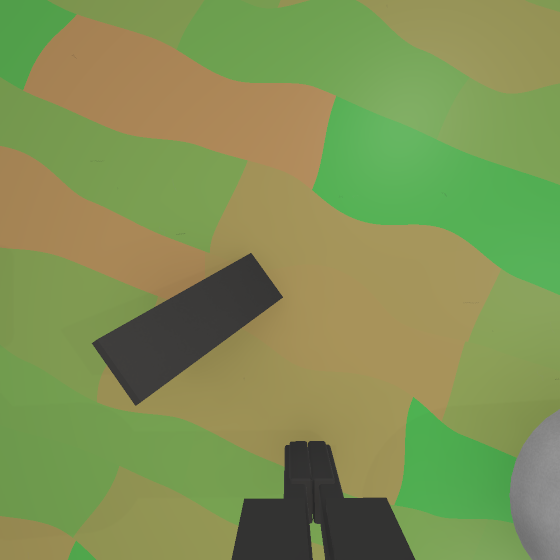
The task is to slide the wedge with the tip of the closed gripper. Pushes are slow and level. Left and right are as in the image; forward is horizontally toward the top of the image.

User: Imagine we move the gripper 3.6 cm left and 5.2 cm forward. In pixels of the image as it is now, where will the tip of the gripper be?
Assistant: (215, 326)

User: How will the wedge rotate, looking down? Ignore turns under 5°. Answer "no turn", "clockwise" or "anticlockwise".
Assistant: anticlockwise

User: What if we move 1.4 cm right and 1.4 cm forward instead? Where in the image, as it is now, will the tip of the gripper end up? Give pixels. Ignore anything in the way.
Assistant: (344, 424)
